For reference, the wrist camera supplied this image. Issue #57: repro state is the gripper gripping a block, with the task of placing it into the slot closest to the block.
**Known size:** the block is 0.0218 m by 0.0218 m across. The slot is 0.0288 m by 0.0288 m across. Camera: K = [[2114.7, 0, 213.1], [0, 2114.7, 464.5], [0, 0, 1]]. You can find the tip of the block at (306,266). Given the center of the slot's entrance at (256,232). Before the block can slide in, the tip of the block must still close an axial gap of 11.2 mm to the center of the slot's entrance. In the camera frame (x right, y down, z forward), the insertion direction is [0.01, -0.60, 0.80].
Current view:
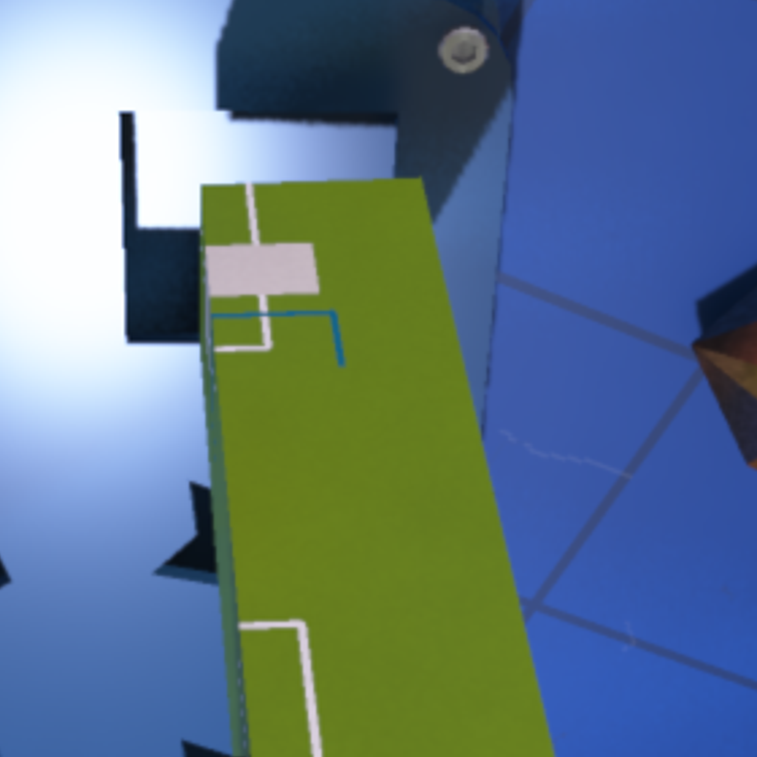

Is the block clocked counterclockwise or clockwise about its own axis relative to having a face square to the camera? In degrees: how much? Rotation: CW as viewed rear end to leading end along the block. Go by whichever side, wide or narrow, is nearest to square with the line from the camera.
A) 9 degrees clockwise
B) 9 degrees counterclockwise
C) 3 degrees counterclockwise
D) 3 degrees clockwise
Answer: A
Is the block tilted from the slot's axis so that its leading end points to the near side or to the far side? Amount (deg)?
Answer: near side, 4 degrees
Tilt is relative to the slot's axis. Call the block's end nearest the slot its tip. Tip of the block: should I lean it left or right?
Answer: Right.
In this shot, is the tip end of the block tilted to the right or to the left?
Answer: It's tilted to the left.
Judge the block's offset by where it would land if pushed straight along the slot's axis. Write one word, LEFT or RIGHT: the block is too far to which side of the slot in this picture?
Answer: RIGHT
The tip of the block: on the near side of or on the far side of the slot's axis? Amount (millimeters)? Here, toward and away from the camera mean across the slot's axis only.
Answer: near side, 2.6 mm
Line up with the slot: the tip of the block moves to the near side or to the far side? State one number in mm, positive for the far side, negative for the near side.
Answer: 2.6
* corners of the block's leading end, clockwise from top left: (207,186), (411,180), (399,341), (208,347)
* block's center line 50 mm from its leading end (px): (358,615)
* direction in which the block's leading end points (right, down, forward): [-0.05, -0.66, 0.75]
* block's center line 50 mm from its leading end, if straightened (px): (320,585)
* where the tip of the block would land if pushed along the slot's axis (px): (304,210)
